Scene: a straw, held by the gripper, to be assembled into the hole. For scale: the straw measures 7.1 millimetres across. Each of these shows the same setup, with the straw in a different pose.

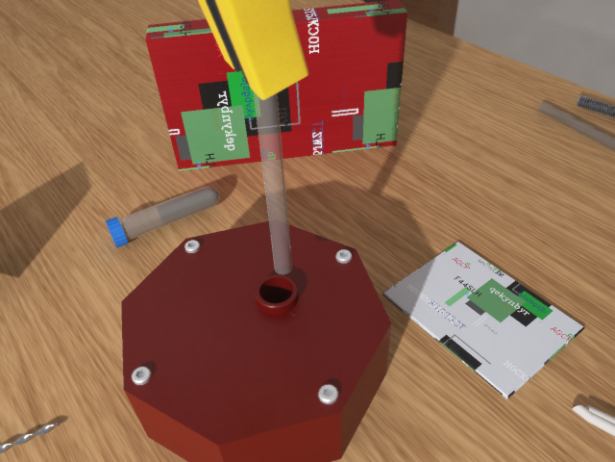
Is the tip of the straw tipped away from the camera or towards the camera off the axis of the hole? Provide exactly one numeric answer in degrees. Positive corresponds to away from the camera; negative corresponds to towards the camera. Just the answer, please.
0.2

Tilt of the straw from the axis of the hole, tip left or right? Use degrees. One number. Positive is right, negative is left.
-0.1

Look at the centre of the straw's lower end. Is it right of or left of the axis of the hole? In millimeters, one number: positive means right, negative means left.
4

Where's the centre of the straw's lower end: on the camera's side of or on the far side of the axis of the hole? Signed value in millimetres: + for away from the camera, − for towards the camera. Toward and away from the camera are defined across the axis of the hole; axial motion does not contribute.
-1
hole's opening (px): [276, 290]
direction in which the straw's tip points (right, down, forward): [0.05, 0.72, 0.69]

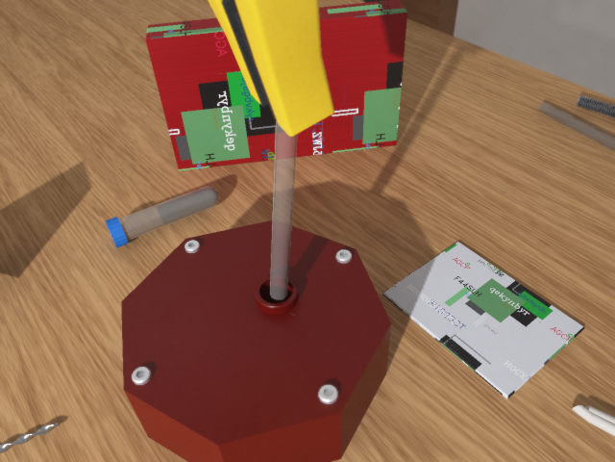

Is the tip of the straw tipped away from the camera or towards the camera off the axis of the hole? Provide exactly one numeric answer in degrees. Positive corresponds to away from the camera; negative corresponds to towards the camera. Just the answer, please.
-1.0

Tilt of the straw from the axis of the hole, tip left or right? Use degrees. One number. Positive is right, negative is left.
-6.5

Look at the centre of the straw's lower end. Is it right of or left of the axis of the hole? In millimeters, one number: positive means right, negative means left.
1

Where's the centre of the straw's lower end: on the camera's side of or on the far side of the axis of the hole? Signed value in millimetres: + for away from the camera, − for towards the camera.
-4
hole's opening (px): [276, 290]
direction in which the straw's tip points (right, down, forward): [-0.06, 0.74, 0.67]
